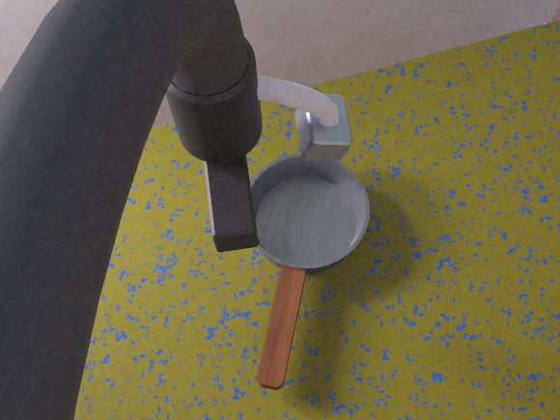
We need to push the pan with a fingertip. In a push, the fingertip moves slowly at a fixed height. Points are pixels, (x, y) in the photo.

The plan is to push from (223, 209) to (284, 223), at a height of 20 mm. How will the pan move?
It slides along with almost no turn.
